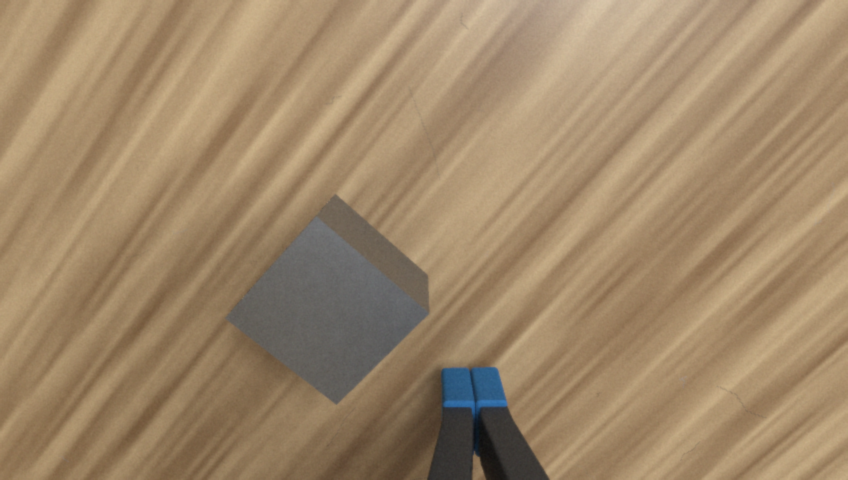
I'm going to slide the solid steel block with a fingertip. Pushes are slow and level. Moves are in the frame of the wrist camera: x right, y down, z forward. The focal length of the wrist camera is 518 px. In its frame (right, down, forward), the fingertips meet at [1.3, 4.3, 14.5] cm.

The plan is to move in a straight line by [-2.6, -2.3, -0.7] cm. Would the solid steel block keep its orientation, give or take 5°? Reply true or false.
true

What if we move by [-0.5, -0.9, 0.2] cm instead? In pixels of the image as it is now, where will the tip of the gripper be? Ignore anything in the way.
[452, 359]
